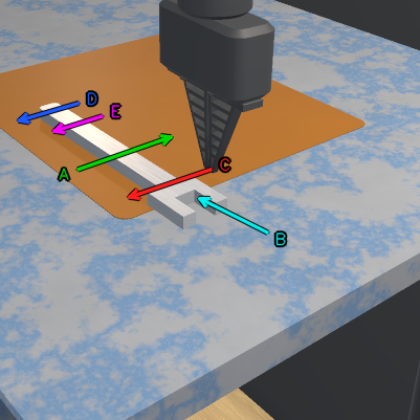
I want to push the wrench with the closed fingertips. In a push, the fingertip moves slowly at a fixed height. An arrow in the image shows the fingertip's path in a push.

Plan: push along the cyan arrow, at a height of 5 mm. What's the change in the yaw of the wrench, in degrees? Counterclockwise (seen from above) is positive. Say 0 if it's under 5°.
0
